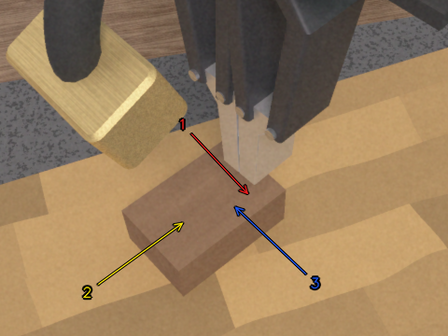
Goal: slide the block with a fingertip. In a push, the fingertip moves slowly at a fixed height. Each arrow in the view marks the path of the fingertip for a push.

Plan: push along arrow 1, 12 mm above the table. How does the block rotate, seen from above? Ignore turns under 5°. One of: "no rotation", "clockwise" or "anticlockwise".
clockwise
